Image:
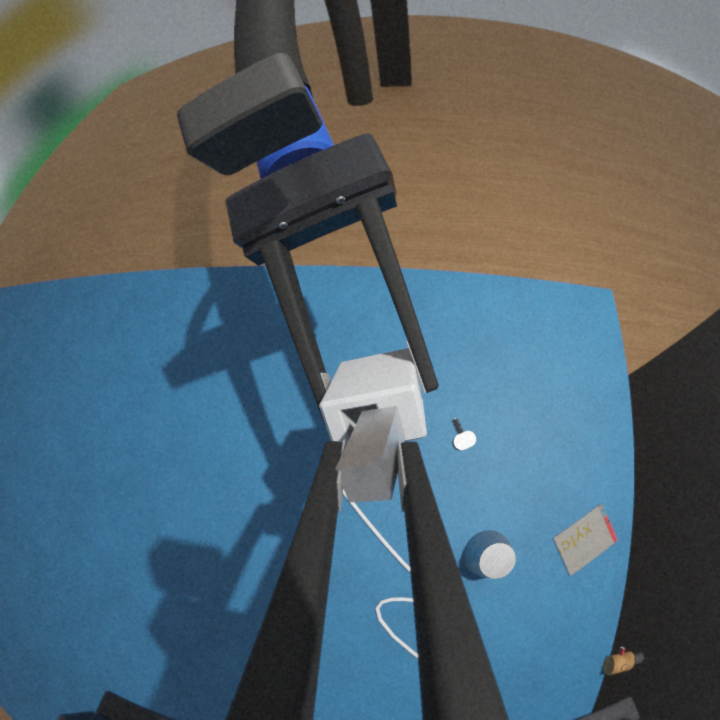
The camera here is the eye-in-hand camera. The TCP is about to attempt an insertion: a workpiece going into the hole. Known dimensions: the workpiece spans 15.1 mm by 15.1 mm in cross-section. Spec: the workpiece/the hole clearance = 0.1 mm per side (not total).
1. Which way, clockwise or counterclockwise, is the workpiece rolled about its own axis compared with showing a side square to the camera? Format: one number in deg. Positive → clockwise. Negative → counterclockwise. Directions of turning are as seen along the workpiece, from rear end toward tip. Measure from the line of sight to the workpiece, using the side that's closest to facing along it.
-30
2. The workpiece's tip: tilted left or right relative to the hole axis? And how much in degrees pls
Right, 6°
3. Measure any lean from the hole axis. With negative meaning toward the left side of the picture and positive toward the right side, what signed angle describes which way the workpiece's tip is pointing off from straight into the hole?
+6°
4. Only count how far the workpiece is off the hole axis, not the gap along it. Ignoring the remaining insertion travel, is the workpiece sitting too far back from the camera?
No.
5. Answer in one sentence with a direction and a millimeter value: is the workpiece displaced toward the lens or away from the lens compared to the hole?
It is displaced 2.3 mm toward the lens.
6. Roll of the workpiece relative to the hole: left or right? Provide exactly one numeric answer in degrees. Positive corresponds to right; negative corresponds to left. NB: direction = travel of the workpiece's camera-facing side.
-2
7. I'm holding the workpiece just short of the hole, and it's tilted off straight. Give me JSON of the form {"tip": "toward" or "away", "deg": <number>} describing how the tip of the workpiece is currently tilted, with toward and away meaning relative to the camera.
{"tip": "toward", "deg": 3}
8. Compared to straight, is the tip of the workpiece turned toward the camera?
Yes
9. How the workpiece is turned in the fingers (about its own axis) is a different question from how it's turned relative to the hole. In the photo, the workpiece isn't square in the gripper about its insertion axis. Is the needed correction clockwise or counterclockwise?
Clockwise
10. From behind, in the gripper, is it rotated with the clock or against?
against
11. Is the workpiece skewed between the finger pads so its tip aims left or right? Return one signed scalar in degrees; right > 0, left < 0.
+11
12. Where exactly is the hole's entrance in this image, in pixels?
[362, 424]
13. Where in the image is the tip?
[384, 424]
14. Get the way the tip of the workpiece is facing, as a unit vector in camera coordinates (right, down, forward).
[0.22, -0.33, 0.92]
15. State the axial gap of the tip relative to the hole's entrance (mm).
1.1 mm
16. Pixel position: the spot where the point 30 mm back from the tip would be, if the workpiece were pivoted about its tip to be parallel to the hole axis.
[379, 466]
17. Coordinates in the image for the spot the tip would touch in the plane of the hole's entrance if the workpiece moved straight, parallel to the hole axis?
[384, 422]
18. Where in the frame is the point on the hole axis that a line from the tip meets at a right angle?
[362, 425]
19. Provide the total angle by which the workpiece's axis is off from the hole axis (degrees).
7°
